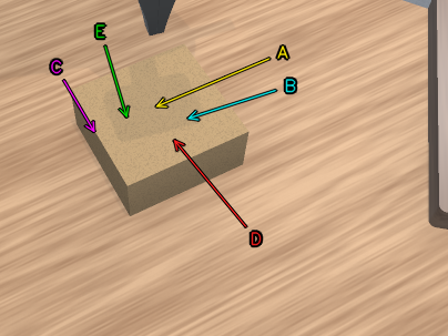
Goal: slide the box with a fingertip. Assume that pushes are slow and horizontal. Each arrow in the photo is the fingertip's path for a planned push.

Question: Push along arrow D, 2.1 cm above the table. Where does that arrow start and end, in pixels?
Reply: From [245, 226] to [174, 140]

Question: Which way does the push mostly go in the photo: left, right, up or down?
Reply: up

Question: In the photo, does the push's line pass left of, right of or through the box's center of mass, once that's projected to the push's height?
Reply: Through it

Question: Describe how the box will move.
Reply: It slides along with almost no turn.
